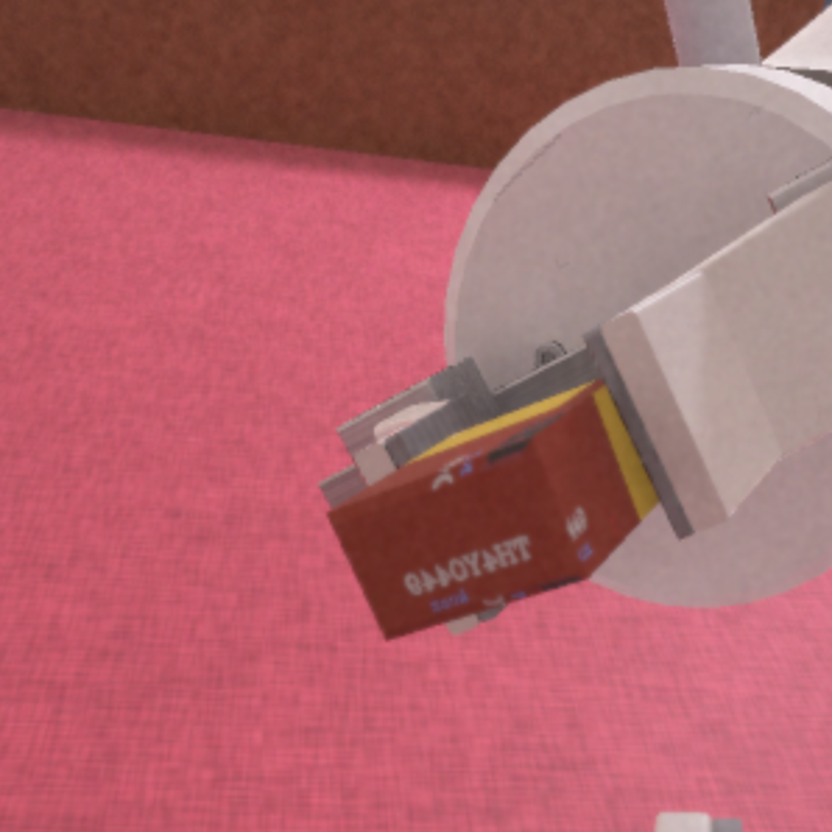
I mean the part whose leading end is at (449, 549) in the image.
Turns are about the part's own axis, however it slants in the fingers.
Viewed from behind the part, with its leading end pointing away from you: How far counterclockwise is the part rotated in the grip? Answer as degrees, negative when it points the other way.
5

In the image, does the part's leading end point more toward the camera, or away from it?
toward

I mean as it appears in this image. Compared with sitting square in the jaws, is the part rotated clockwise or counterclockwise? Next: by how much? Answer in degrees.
clockwise, 5°
